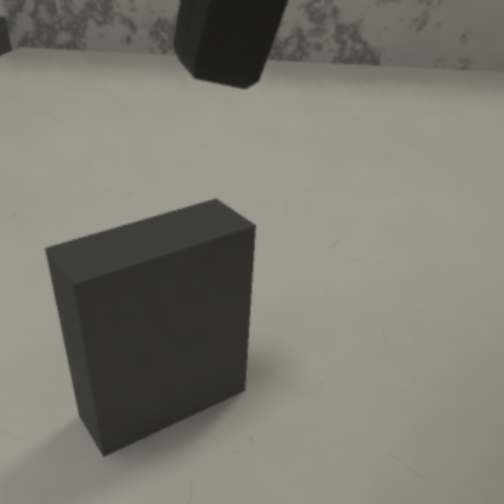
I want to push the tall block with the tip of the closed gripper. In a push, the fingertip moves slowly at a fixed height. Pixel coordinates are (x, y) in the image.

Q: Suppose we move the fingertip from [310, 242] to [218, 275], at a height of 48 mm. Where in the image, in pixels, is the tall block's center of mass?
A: [159, 329]

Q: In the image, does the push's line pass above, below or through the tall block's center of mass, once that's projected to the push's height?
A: Through it

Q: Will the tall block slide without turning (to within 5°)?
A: Yes.
